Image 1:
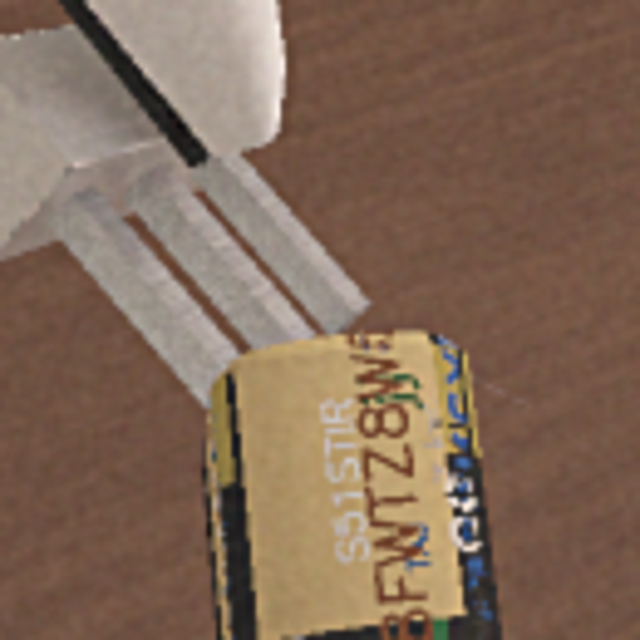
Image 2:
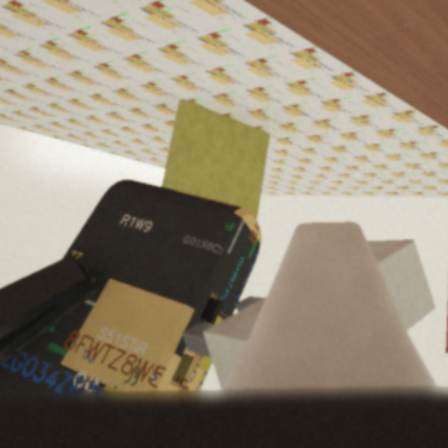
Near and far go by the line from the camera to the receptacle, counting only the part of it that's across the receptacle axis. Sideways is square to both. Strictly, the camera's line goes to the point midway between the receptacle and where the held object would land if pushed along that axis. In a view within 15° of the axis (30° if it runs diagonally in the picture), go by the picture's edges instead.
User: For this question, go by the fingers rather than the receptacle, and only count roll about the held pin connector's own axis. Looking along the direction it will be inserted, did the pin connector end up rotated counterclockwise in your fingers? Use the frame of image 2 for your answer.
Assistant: No
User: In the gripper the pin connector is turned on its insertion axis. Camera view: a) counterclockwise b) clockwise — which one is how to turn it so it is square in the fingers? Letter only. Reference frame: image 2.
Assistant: a
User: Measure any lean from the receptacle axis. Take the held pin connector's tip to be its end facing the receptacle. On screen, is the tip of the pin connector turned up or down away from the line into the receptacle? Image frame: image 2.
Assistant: down
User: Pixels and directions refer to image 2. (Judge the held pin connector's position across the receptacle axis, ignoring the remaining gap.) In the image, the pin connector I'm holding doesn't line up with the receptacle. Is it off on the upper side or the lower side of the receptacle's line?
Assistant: upper
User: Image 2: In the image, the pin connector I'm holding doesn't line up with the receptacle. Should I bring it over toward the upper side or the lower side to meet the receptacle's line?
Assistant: lower
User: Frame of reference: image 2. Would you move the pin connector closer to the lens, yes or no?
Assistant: Yes
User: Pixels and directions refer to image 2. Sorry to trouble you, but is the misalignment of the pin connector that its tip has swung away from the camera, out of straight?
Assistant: Yes
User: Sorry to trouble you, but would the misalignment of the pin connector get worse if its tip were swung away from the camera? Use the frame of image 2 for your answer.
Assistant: Yes
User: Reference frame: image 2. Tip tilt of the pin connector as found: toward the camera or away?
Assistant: As found, the tip is tilted 35° away from the camera.
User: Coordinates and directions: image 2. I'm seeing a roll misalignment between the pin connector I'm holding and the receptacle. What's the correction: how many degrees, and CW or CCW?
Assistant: 40° CCW
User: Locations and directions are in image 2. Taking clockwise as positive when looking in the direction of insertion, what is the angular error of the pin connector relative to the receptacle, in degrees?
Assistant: 40°
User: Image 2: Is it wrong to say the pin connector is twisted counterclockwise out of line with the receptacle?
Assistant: Yes
